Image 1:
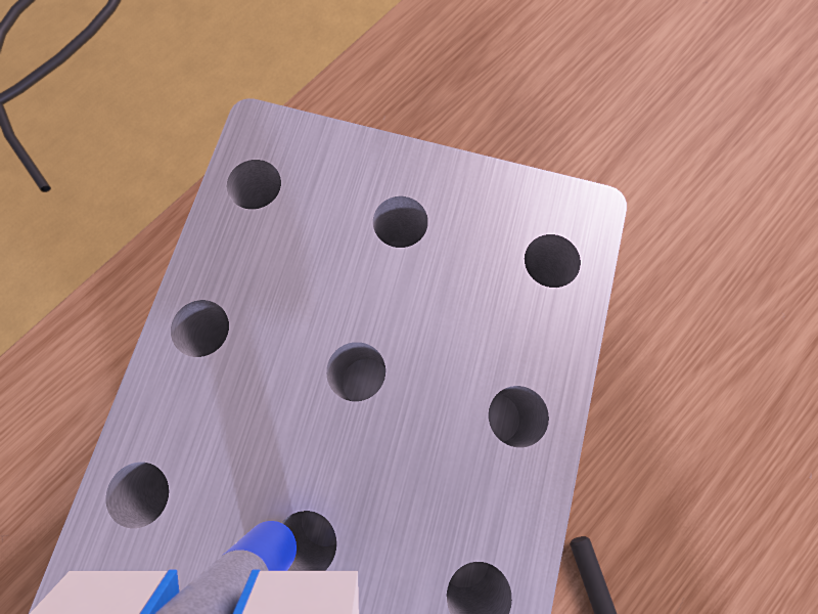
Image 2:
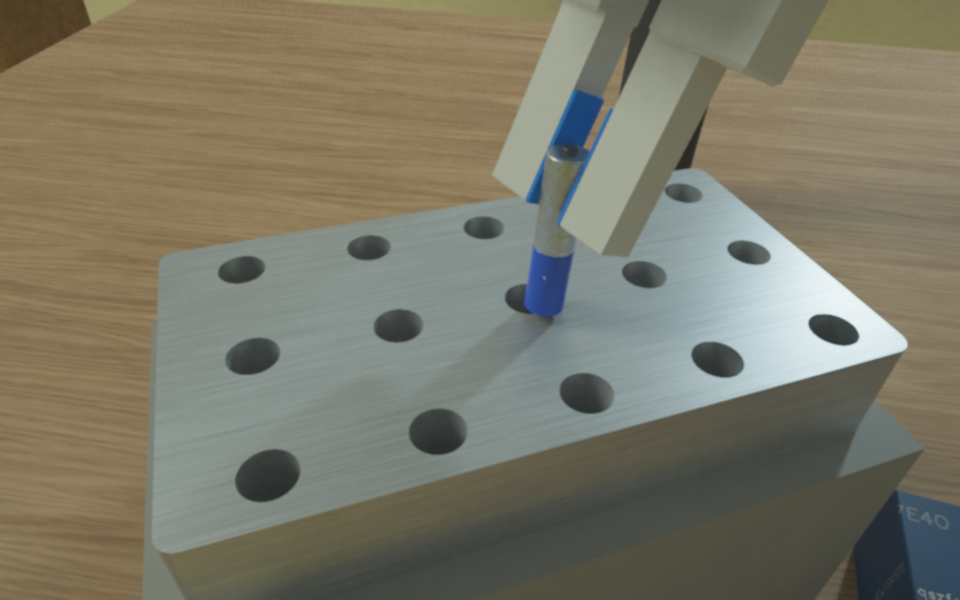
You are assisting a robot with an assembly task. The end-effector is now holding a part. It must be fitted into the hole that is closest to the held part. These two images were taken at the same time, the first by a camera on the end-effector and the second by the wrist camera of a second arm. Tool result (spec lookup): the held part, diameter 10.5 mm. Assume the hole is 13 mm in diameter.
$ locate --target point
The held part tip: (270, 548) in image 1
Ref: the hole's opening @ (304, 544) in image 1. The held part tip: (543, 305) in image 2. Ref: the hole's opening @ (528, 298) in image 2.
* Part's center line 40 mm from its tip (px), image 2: (567, 168)
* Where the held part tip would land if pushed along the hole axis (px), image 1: (273, 545)
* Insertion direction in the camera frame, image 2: [-0.03, 0.76, 0.65]

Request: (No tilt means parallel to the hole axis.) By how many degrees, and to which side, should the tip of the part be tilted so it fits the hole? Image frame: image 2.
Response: 3° to the right

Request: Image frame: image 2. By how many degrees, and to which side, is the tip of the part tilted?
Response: 3° to the left
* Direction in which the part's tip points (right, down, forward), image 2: [-0.08, 0.78, 0.62]

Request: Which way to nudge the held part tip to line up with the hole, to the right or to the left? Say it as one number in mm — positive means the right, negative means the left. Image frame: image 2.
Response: -4.4
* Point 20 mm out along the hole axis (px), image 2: (533, 238)
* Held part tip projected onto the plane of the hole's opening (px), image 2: (543, 311)

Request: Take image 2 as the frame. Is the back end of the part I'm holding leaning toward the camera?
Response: No.

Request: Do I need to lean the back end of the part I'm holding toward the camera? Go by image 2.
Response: Yes.

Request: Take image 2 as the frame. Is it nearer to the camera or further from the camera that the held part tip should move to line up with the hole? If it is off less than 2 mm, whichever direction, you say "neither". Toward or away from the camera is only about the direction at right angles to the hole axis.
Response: Further

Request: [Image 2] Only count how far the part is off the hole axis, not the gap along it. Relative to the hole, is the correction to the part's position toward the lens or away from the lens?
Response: Away from the lens
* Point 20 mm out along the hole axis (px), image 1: (280, 573)

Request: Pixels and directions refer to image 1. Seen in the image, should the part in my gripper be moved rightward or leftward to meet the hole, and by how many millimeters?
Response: Rightward, 6.4 mm

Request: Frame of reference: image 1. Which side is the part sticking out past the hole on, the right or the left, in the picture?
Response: left
